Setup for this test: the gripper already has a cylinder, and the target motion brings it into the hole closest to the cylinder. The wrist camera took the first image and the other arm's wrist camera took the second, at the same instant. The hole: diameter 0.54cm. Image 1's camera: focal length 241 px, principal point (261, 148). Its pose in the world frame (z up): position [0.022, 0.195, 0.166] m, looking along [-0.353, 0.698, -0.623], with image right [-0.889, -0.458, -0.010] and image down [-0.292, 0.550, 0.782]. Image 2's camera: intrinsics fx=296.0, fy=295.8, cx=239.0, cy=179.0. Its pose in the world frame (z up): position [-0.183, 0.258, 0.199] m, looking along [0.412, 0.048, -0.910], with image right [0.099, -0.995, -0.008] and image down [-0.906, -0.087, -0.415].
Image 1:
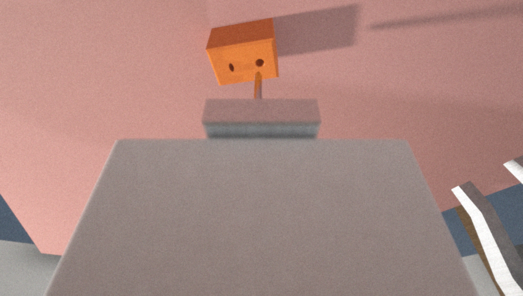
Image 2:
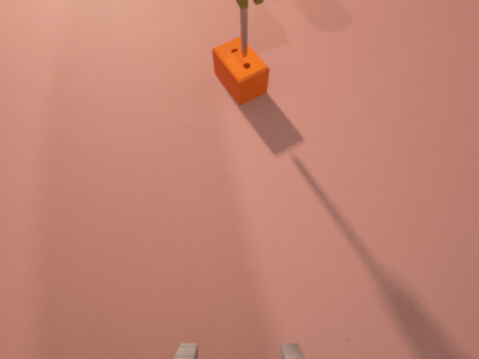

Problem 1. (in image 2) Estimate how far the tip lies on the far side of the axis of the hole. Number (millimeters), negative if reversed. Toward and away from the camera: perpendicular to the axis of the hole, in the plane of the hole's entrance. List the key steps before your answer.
Image 2: tip at (244, 56), hole at (246, 65)
Image 1: tip at (258, 73), hole at (260, 63)
Let g be the gap along the axis, d the offset away from image 2's camera, and s the offset to the right in image 2
s ≈ -1.8 mm
In image 2 it looks 6.2 mm out along the axis: 0.71 g + 0.7 d = 6.2
In image 1 it looks -0.8 mm across the axis (right is positive): -0.93 d + 0.36 s = -0.8
Solving: g = 8.6 mm, d = 0.2 mm
Final answer: +0.2
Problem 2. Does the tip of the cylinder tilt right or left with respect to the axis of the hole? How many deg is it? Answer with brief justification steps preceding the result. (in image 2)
Tip at (244, 56)
30 mm back along its center line: (243, 19)
If it were straight, that would be at (244, 18)
The difference has a component of 1.0 px left
At about 1.59 px/mm, that's 1.0 / 1.59 = 0.6 mm
Its tail end leans asin(0.6 / 30) = 1° that way, so its tip points right
Final answer: 1° right
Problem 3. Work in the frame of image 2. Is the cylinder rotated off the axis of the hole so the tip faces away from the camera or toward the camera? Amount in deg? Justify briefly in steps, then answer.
If it were straight, the cylinder would be seen about 47° from end-on
It's seen about 46° from end-on
Its tail end leans 47 - 46 = 1° toward the camera, so its tip points away from the camera
Final answer: 1° away
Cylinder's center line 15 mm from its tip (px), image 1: (258, 89)
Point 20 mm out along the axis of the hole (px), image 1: (259, 83)
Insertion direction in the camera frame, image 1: [0.01, -0.78, 0.62]
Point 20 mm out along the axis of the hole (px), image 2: (247, 43)
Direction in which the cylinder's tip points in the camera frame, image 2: [0.03, 0.40, 0.92]
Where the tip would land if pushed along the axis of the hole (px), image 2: (244, 65)
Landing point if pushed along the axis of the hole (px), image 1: (258, 65)
